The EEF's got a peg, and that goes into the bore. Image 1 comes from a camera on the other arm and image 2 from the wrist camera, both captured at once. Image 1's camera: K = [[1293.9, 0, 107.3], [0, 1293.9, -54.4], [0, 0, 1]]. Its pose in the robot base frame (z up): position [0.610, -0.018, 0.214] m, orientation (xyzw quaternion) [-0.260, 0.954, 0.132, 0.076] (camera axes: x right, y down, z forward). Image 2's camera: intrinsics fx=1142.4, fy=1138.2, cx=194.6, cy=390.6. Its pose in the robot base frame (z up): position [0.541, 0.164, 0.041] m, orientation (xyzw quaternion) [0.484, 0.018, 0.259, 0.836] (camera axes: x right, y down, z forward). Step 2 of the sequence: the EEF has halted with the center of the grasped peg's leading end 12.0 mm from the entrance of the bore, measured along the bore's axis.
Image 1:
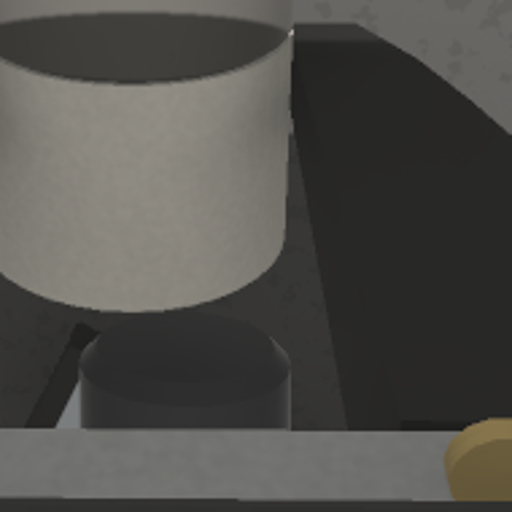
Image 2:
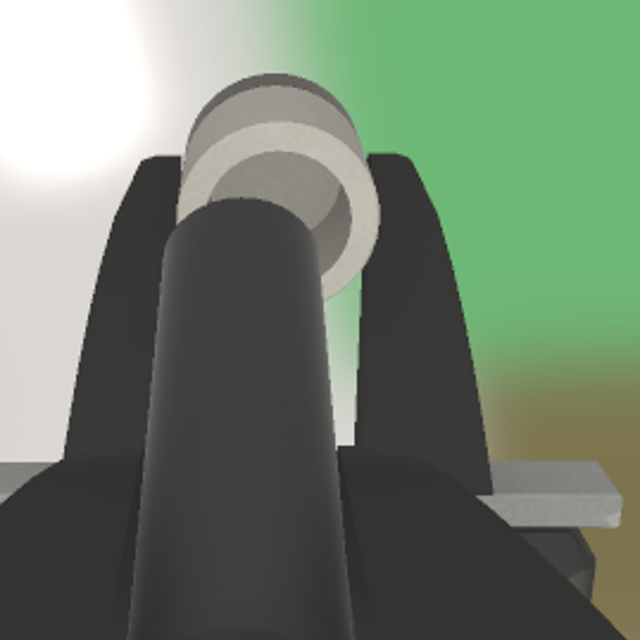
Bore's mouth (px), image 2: (277, 222)
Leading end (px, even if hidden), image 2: (241, 257)
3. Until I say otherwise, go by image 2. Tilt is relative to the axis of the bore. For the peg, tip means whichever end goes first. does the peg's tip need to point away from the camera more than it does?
yes
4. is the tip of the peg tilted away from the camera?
no
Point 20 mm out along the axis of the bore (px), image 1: (131, 415)
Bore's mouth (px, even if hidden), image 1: (131, 228)
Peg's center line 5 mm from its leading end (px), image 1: (184, 396)
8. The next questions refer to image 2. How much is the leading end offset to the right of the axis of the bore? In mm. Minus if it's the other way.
-5.0
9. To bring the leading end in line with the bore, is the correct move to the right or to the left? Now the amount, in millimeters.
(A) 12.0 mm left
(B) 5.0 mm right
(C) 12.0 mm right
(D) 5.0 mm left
B
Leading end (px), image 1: (184, 344)
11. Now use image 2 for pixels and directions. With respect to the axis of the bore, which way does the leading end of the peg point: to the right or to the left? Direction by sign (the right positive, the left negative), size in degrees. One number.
1
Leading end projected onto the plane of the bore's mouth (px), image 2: (241, 224)
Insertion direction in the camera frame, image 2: [0.03, -0.48, 0.88]
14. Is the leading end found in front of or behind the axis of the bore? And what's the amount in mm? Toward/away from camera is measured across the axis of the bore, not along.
0.0 mm
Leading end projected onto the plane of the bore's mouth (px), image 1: (186, 230)
